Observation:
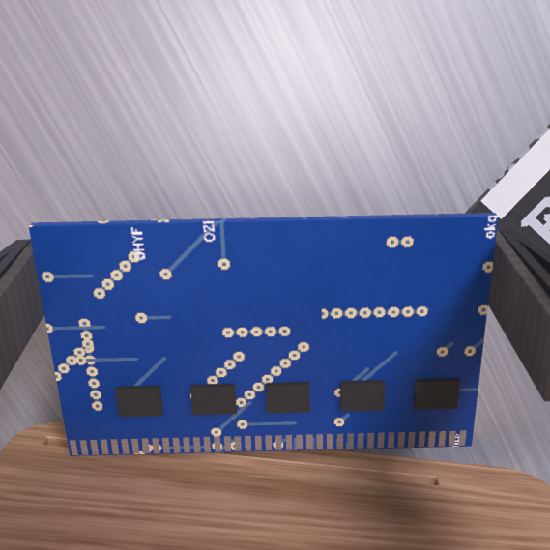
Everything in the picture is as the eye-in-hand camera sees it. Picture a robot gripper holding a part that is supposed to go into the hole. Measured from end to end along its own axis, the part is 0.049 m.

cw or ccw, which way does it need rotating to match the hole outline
cw

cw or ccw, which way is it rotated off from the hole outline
ccw

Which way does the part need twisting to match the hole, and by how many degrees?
Clockwise, 2.4°

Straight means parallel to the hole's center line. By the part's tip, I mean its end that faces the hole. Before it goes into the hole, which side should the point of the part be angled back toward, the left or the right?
It should be angled back toward the left.

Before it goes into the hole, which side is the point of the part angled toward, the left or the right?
It's angled toward the right.

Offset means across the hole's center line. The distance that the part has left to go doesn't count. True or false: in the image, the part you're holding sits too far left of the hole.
False

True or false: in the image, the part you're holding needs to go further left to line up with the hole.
True

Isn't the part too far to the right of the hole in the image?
Yes

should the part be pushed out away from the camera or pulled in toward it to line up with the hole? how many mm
pushed out away from the camera, 2.9 mm

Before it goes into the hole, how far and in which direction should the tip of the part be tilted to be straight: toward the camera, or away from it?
7.5° toward the camera

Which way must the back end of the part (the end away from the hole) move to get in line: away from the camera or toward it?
Away from the camera

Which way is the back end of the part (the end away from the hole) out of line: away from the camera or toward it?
Toward it
